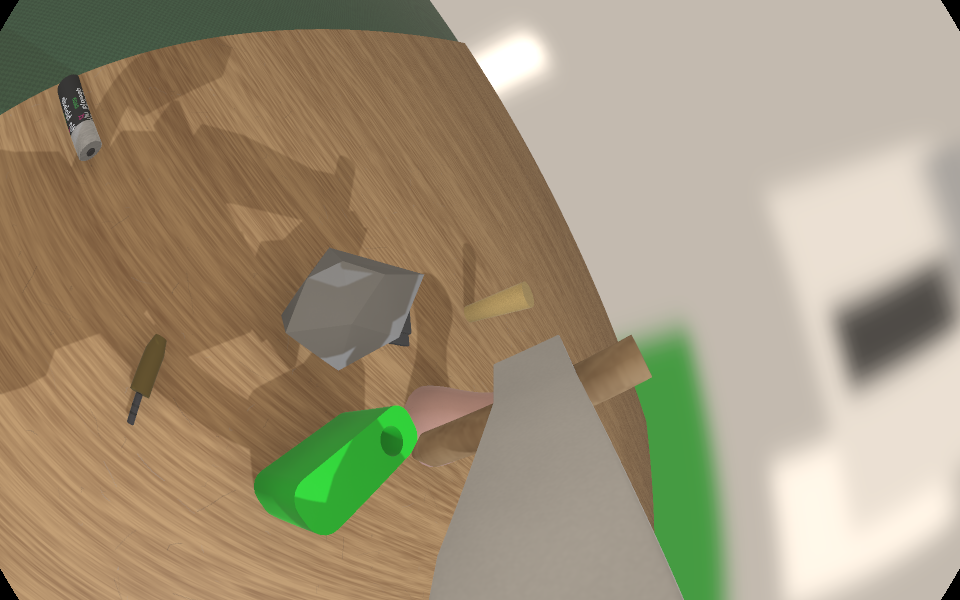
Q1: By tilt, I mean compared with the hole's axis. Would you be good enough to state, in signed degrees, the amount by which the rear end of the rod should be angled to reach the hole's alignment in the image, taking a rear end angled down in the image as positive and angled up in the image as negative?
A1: +13°

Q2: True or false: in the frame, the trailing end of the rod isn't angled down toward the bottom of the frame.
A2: True

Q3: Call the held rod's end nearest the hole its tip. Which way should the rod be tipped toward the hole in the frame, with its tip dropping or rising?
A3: rising

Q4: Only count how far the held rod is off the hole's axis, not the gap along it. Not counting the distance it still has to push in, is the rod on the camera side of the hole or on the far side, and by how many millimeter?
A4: On the camera side, 11.1 mm.

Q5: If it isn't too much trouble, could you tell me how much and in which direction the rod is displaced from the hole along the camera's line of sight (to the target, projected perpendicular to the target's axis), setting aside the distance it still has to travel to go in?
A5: 11.1 mm toward the camera

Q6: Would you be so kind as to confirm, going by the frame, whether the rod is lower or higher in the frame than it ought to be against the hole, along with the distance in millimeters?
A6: Lower, 6.9 mm

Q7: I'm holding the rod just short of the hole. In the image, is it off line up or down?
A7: down
